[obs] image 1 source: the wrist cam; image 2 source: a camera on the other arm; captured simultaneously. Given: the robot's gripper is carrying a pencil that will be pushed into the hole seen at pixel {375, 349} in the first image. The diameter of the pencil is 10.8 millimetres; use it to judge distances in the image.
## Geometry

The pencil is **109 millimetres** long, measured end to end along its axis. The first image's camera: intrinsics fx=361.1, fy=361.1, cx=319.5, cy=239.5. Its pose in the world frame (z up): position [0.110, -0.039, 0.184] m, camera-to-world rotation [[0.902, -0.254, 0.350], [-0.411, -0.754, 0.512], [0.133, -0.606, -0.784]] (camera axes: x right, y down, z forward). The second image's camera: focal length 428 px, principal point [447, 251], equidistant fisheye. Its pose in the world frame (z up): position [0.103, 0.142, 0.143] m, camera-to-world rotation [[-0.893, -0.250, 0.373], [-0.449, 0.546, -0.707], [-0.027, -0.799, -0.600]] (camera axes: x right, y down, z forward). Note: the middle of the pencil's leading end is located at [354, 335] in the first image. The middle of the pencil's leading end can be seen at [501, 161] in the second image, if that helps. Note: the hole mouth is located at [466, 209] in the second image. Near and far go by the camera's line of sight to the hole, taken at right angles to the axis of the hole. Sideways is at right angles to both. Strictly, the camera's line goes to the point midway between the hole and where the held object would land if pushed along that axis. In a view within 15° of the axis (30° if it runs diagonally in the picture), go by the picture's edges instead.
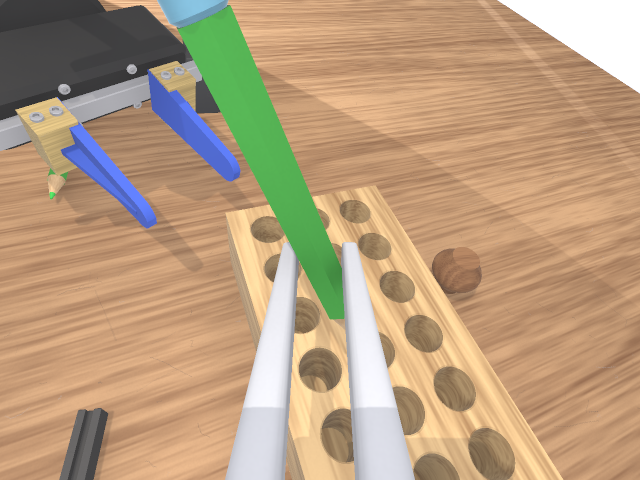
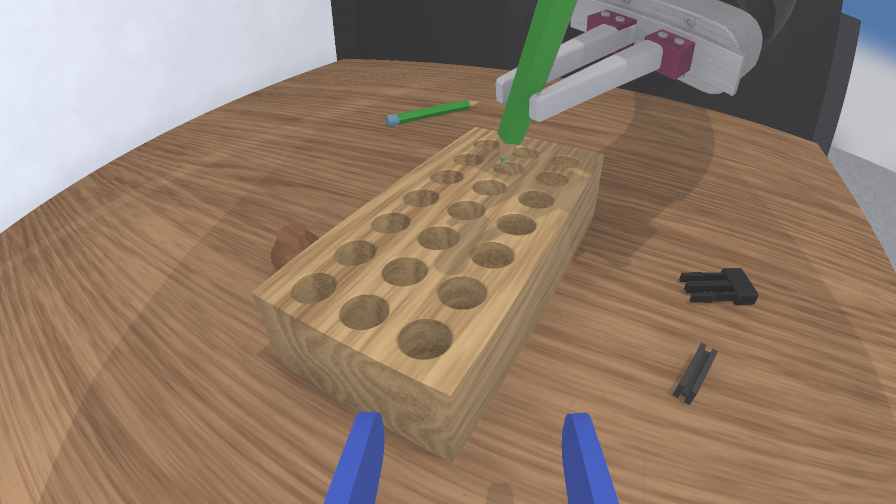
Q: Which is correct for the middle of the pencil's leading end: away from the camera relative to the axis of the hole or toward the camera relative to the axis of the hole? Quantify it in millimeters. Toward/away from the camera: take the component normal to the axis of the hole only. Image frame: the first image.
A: toward, 13.1 mm
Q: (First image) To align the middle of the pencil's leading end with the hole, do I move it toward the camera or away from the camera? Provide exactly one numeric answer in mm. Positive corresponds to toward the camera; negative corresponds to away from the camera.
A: -13.1
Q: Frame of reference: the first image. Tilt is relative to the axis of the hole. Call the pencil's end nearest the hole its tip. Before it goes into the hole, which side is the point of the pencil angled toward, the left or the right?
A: It's angled toward the right.
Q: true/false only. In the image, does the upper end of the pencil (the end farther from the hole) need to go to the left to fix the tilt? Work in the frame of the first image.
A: false
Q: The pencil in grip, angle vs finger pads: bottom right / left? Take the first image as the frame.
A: right
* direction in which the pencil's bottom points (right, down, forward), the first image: [0.32, 0.71, 0.63]
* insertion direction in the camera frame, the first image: [-0.13, 0.61, 0.78]
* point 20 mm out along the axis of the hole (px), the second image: [466, 168]
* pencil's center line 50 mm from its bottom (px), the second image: [535, 66]
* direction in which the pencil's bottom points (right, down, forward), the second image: [-0.11, 0.44, 0.89]
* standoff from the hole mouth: 26.6 mm
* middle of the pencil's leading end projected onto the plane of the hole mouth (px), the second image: [499, 218]
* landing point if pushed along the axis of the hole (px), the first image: [340, 362]
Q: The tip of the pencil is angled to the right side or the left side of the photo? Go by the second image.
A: It is angled to the left side.
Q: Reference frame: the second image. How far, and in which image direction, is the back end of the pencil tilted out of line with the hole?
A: 10° to the right
